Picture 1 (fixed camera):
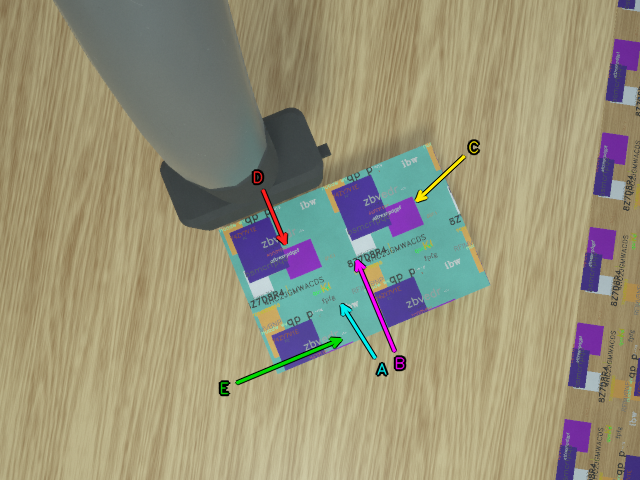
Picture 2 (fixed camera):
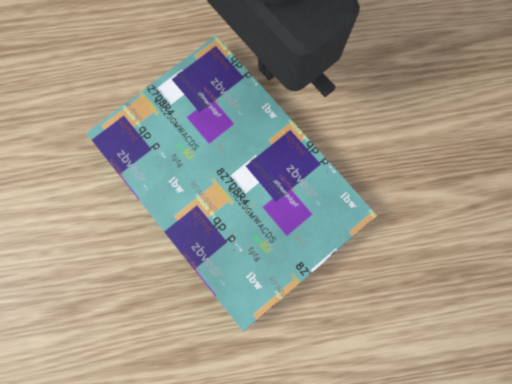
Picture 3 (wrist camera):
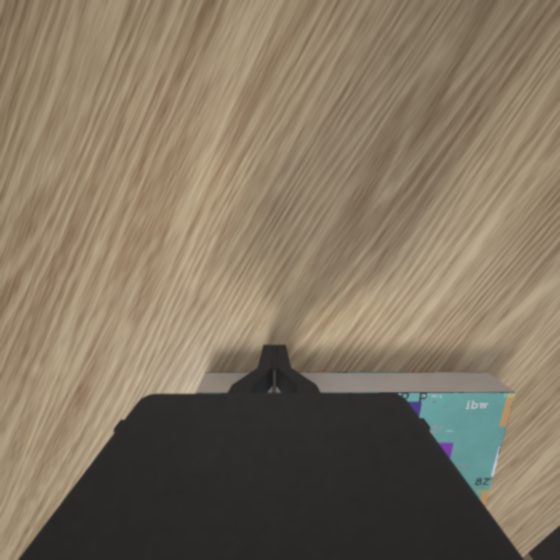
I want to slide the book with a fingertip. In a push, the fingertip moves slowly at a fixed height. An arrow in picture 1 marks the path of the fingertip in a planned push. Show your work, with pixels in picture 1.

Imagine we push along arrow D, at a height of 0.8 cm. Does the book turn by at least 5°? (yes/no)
Center of mass: (353, 257)
Path: (263, 190) to (284, 243)
Looking along the push, its line passes 5.4 cm right of the center of mass.
Pushing on the right turns it counterclockwise.
Answer: yes
